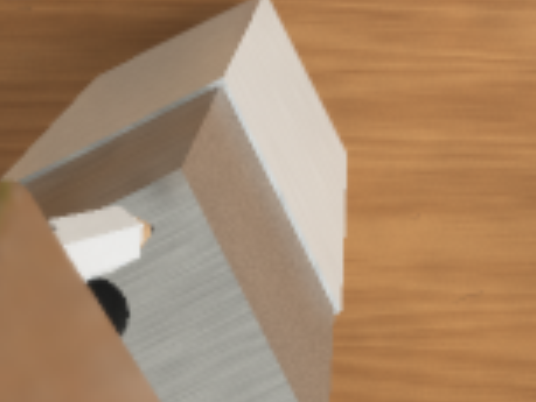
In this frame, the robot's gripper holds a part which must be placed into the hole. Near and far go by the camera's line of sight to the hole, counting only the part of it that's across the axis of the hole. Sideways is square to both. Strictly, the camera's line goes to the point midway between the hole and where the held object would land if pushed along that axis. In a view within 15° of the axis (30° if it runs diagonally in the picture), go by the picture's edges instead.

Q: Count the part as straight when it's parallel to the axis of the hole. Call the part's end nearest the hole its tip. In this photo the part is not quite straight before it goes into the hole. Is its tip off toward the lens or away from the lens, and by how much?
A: Away from the lens, 10°

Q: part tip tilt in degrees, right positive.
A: 14

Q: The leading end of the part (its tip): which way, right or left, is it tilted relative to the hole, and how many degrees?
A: Right, 14°

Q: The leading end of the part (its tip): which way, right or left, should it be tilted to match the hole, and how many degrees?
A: Left, 14°

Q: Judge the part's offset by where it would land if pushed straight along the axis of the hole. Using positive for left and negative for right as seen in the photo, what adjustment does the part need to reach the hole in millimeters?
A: +2.2 mm

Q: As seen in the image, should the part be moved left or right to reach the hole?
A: Left

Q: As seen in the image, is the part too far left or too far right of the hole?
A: Too far right

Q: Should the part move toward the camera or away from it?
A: away

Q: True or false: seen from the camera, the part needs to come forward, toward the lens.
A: False

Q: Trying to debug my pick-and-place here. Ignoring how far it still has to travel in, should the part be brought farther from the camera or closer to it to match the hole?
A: Farther
